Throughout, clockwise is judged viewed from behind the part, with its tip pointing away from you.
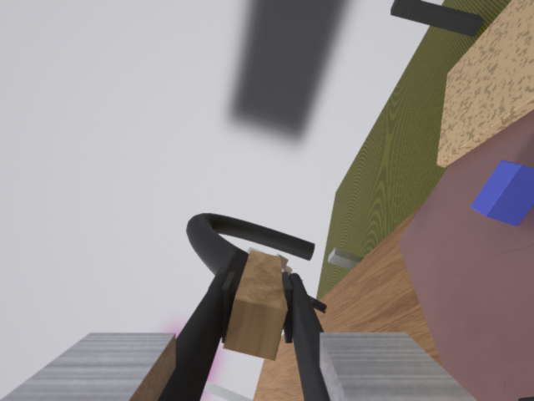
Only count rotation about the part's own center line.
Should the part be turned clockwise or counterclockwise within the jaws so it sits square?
counterclockwise
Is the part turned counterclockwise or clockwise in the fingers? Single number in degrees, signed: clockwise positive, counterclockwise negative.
14
